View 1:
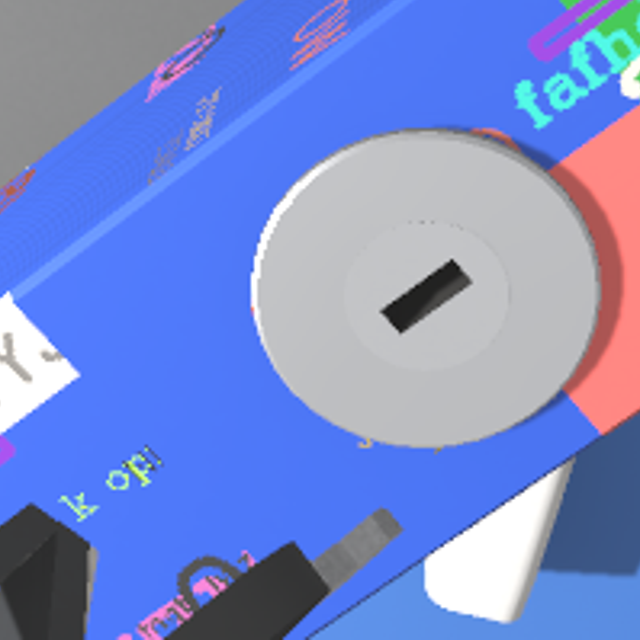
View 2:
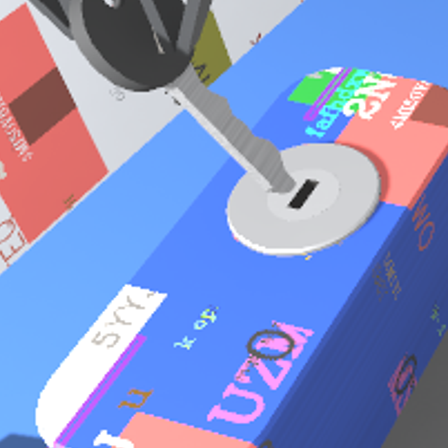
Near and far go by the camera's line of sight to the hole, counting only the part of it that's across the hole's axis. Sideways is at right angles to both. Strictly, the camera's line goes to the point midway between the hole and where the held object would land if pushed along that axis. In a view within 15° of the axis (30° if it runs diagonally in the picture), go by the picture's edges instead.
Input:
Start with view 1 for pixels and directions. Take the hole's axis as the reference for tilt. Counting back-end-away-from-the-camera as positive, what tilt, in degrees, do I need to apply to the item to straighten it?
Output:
23 degrees
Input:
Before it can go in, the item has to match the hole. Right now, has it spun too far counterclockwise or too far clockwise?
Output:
counterclockwise
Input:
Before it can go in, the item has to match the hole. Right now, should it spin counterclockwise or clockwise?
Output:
clockwise
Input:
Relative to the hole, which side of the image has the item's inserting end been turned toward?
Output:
Right
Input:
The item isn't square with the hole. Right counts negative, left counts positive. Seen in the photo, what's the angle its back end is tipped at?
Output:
18°
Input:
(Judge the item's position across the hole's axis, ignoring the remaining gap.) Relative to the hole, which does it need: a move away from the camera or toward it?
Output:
toward
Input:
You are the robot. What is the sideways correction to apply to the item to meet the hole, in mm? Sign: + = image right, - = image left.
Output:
+3.6 mm
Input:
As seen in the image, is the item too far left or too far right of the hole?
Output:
Too far left
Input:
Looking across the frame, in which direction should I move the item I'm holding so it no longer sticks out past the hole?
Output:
To the right.
